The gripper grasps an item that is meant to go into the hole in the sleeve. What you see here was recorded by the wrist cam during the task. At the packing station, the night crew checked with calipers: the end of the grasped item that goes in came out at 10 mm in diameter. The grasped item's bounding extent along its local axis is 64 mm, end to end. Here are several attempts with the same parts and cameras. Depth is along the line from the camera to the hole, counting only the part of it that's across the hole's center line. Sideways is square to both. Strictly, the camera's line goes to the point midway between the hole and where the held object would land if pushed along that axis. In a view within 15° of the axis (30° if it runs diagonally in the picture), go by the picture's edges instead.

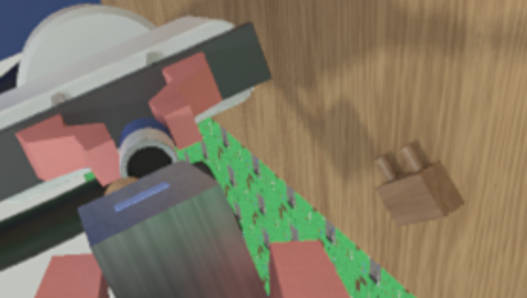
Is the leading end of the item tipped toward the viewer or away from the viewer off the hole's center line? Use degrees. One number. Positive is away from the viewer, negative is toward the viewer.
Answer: +7.3
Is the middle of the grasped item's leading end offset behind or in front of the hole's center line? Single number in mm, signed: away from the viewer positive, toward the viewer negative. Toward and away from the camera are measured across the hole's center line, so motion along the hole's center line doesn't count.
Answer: +2

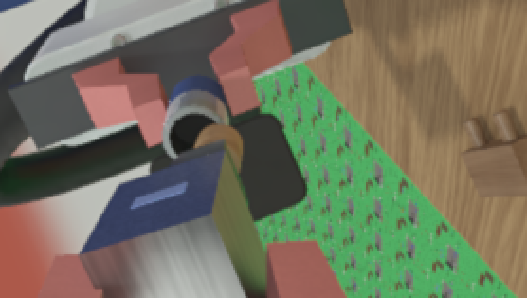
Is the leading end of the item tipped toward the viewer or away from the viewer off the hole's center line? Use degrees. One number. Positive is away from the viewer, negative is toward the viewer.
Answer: +1.6
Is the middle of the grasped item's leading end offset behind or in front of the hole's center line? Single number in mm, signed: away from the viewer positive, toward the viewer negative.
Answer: +1

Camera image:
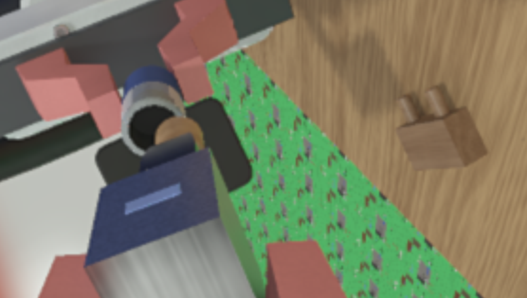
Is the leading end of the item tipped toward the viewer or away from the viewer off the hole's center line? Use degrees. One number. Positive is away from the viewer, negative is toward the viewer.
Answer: +1.9
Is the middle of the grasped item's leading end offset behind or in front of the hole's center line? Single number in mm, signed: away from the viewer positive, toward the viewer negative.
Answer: +1

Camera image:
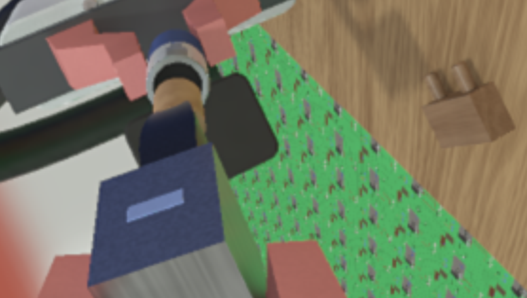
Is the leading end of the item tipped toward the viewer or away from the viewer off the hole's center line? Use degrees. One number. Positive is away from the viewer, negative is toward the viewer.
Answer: -8.0
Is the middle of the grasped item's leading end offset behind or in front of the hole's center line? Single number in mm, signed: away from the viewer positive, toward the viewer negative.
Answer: -2

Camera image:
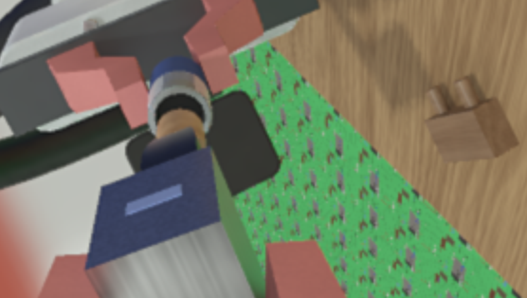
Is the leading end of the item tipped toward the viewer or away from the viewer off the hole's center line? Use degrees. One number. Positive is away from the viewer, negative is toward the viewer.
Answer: 0.0
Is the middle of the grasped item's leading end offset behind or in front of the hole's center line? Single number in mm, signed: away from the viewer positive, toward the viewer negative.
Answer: 0

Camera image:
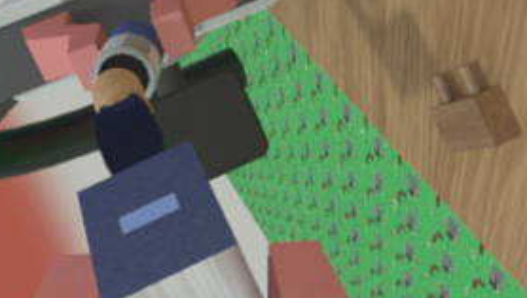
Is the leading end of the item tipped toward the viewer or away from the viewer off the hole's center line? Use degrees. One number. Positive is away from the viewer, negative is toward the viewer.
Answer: -3.0
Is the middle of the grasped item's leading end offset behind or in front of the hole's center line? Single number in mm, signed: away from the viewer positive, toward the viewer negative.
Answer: -2

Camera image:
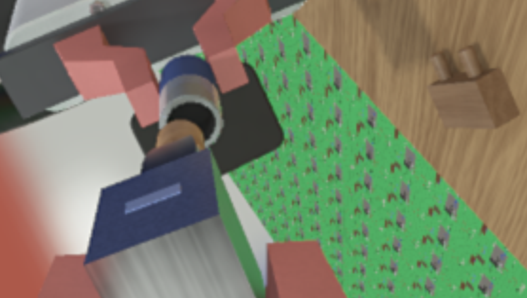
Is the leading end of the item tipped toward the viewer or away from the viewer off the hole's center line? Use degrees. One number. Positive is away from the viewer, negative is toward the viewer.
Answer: +8.9
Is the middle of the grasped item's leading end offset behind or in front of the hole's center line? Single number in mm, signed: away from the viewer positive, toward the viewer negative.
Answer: -1

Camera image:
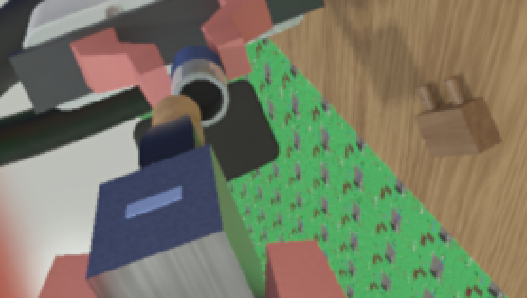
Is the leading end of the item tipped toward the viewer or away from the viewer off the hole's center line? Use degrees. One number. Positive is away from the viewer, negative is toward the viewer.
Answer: -2.8
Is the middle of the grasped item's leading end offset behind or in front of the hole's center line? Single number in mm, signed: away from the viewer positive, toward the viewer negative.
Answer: -6
